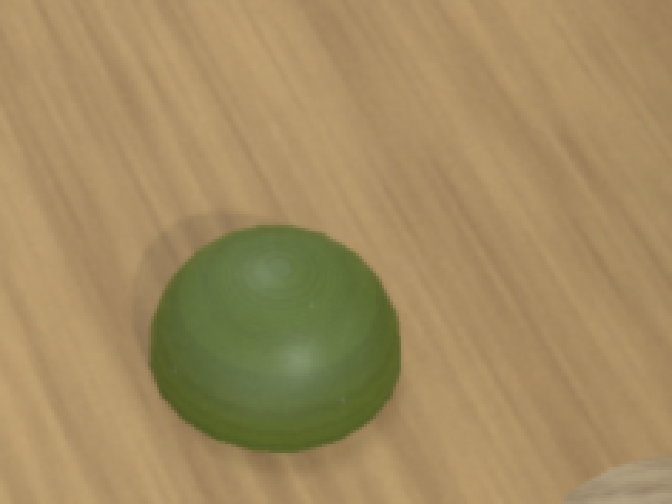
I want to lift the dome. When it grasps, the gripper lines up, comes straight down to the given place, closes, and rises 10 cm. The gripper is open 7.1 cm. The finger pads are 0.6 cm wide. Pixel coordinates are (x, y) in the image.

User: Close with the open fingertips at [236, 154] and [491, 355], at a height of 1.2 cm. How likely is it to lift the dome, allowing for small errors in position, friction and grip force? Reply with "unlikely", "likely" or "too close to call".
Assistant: unlikely
